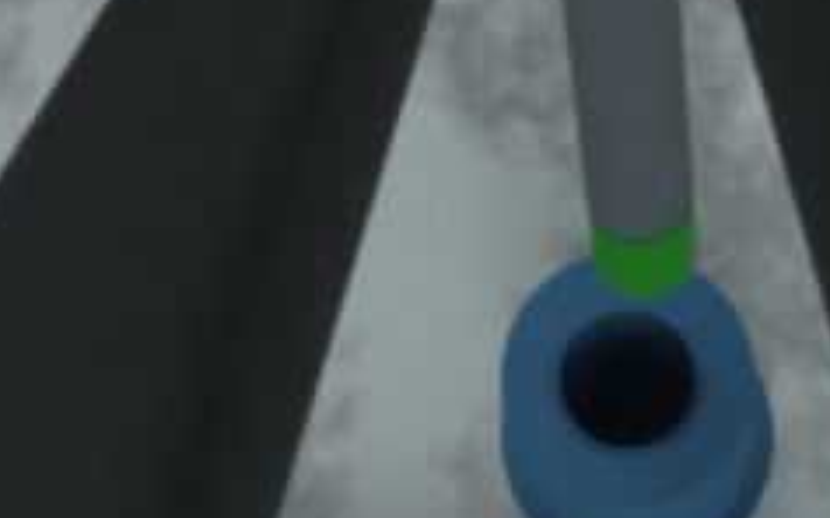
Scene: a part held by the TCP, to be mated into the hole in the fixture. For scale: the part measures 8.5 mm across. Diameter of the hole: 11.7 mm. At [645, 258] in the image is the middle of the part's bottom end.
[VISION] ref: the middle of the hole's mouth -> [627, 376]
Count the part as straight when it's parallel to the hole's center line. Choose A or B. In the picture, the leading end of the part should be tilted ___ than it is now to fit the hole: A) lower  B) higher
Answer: B
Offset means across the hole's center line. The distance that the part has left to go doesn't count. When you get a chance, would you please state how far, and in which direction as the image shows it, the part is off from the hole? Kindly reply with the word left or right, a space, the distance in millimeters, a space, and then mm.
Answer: right 2.1 mm
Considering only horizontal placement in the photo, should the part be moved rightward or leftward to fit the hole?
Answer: It should be moved leftward.
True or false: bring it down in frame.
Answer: True
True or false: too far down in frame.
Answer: False
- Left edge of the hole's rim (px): [558, 377]
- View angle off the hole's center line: 10.7°
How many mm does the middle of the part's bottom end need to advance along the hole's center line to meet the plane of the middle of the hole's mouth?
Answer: Unclear from nearly end-on: about 0 to 25 mm. A side view would help.
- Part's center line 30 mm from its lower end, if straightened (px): [634, 163]
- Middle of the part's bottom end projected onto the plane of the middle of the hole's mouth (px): [651, 308]
